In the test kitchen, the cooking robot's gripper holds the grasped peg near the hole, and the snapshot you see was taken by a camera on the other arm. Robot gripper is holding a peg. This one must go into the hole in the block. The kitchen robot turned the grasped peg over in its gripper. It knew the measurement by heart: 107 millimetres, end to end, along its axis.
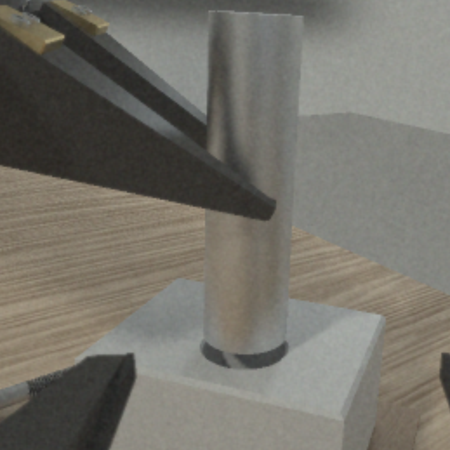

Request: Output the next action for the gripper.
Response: It's lined up and straight, so push it straight in.
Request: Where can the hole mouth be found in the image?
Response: (244, 346)
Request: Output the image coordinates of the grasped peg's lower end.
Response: (244, 333)
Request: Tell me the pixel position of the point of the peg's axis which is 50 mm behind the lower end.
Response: (249, 194)
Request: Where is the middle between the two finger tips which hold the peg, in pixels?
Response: (271, 194)
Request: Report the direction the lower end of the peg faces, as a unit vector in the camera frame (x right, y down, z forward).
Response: [-0.05, 0.96, 0.28]
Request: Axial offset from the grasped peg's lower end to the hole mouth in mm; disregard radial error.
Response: 4.9 mm
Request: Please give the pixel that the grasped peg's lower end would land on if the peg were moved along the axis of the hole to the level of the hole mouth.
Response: (244, 346)
